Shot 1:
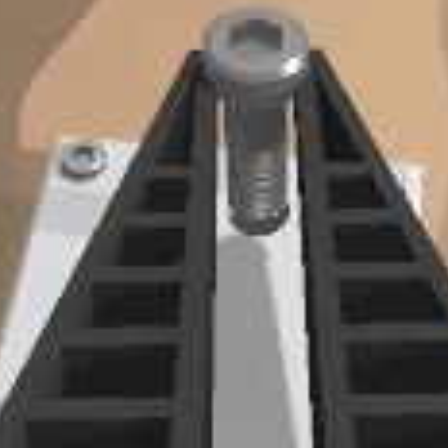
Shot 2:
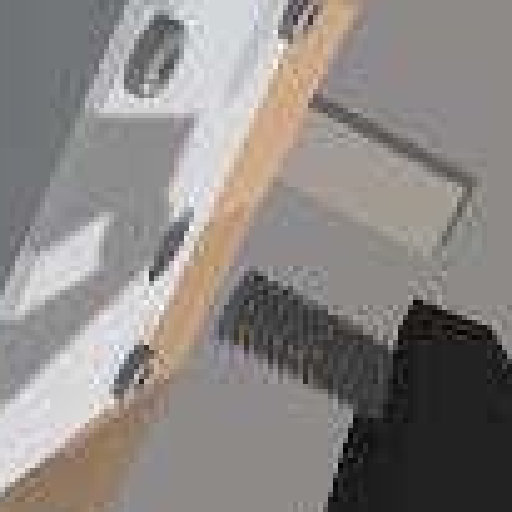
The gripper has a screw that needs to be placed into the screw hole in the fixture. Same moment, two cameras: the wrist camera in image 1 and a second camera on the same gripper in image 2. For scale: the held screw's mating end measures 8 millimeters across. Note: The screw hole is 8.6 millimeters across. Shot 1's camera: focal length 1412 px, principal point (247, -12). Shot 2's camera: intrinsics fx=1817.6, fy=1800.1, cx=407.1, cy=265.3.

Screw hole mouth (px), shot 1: (258, 210)
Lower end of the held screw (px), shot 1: (257, 197)
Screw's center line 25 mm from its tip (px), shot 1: (255, 66)
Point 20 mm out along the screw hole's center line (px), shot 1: (256, 113)
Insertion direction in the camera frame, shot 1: [0.01, 0.72, 0.69]
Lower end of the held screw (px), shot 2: (234, 302)
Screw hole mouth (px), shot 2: (171, 244)
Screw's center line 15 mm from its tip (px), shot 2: (373, 377)
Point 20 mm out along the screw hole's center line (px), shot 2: (351, 341)
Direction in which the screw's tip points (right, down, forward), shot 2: [-0.88, -0.47, 0.09]
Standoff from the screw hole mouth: 9 mm
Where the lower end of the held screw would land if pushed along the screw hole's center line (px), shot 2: (153, 258)
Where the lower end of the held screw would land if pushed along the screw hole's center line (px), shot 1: (258, 238)
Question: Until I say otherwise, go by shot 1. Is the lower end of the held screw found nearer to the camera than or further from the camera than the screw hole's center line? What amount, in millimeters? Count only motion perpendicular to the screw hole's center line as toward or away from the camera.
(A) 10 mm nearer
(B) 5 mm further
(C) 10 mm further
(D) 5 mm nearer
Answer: D
